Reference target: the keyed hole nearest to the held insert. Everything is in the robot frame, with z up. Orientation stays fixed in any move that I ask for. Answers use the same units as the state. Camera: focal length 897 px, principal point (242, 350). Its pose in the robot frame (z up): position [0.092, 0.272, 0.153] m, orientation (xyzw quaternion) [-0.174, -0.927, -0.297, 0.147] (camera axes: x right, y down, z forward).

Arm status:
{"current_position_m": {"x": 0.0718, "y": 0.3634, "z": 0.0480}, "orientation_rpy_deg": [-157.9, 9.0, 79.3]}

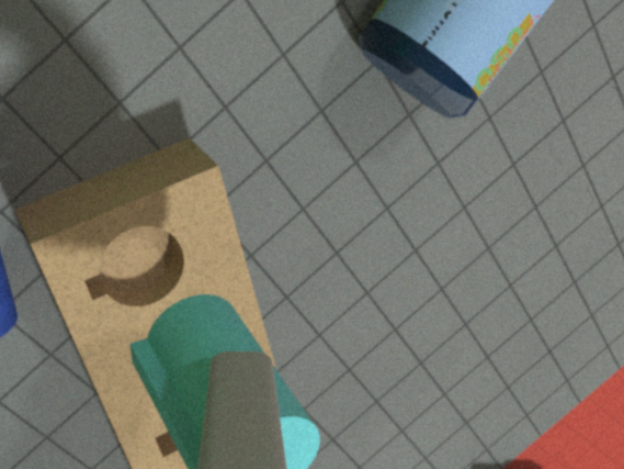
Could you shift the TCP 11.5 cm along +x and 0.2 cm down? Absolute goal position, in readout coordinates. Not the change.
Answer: {"x": 0.1868, "y": 0.3634, "z": 0.0460}
